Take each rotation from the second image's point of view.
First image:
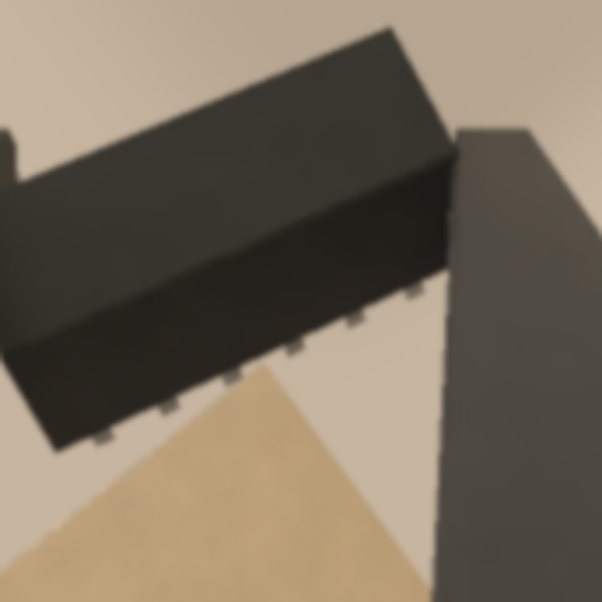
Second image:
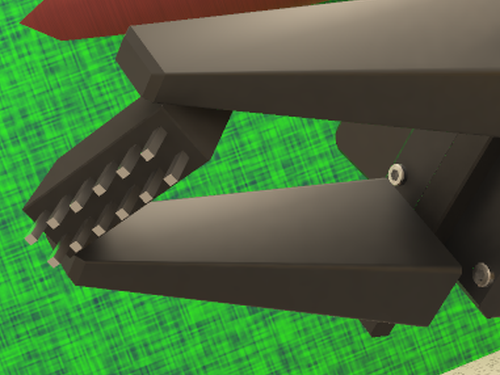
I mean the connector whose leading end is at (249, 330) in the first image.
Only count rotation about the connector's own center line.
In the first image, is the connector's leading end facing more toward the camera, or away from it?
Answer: away
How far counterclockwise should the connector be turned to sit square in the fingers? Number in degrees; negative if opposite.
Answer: +26
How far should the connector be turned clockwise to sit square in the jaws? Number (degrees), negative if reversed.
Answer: -26
